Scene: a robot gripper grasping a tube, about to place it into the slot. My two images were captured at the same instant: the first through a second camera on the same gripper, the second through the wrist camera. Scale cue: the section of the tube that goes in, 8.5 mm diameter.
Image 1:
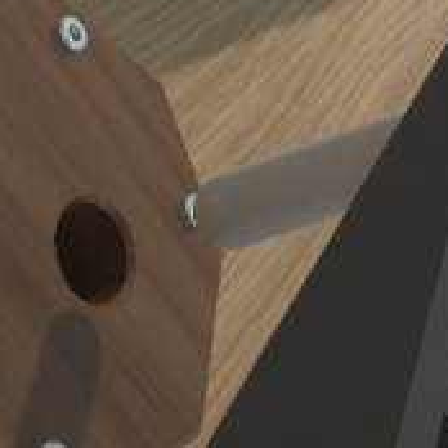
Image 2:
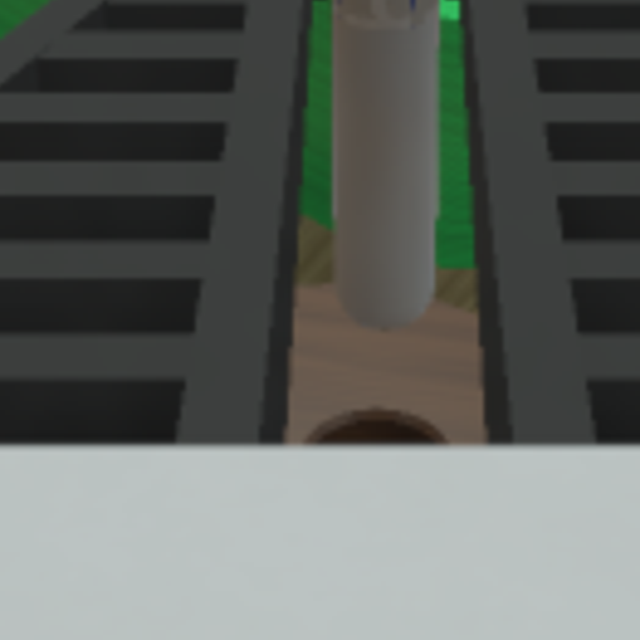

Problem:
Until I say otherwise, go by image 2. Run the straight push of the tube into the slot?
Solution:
Yes. It's lined up and straight, so slide it straight in.
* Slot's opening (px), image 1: (97, 250)
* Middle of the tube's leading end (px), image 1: (201, 220)
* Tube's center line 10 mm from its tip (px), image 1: (279, 194)
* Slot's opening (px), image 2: (375, 454)
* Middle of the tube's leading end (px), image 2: (384, 322)
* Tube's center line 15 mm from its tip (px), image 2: (384, 166)
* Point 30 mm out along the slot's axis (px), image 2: (375, 150)
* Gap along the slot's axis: 13.5 mm
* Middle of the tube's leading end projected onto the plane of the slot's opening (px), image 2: (384, 454)
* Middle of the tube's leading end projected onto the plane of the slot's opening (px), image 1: (101, 254)
